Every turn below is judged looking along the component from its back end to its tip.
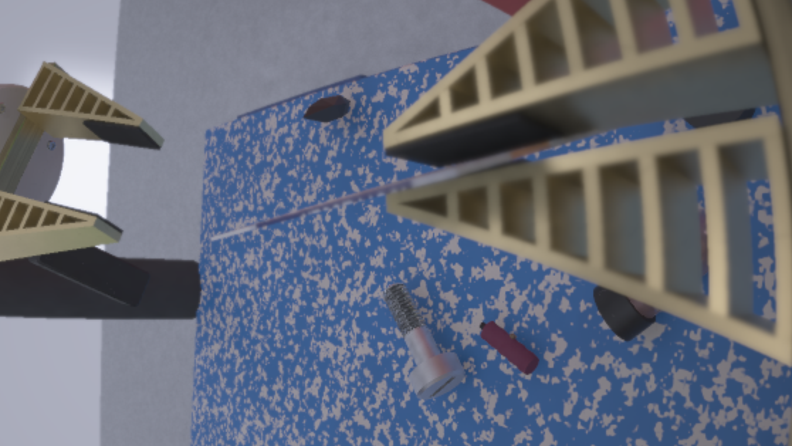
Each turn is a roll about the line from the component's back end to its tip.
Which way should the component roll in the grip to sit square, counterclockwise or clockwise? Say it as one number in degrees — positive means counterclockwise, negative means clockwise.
-19

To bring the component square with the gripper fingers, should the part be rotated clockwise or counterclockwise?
clockwise
